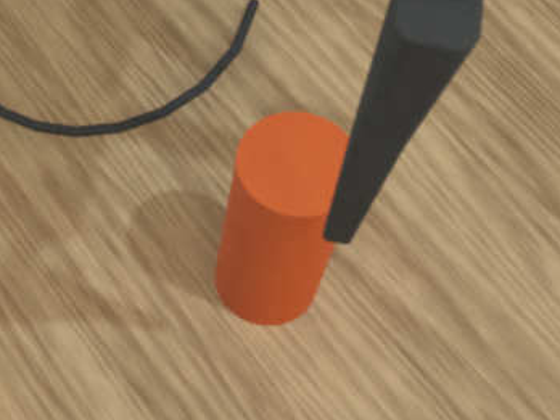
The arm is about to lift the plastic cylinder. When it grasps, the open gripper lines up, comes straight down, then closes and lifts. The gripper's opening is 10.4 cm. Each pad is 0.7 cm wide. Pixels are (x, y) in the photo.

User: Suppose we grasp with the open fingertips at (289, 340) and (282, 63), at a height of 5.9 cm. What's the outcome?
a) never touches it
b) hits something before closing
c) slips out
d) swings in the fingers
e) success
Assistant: e
